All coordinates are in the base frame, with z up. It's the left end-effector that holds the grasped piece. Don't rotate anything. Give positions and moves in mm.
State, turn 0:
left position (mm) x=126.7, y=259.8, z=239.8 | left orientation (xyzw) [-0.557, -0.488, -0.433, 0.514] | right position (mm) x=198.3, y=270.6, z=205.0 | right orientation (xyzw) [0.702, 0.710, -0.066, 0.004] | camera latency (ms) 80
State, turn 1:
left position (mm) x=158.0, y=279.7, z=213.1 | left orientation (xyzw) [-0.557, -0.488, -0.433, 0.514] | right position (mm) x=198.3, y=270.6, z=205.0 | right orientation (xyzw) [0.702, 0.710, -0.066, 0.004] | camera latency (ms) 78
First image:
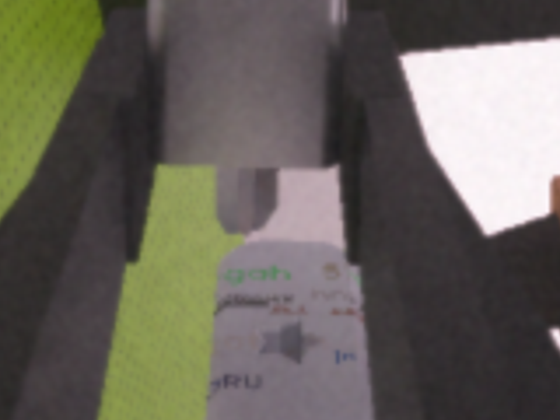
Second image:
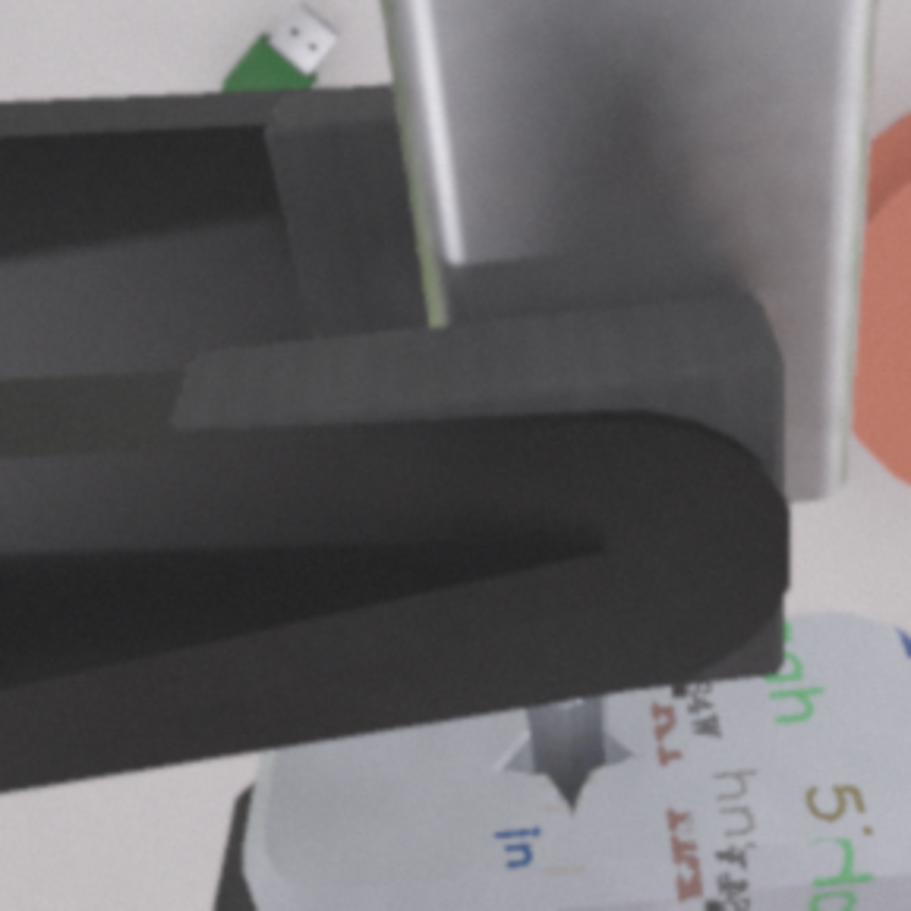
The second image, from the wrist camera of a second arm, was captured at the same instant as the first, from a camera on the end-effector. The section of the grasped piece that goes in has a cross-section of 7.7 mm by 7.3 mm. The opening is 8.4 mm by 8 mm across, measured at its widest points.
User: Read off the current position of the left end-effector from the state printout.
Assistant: x=158.0, y=279.7, z=213.1
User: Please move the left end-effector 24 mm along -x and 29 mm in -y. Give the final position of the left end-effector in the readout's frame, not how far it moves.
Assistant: x=134.0, y=250.7, z=213.1
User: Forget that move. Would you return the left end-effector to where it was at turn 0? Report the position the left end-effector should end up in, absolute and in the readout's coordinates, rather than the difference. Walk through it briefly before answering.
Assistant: Now at x=158.0, y=279.7, z=213.1
Move by x=-31.3, y=-19.9, z=26.7
x: 158.0 - 31.3 = 126.7
y: 279.7 - 19.9 = 259.8
z: 213.1 + 26.7 = 239.8
So: x=126.7, y=259.8, z=239.8
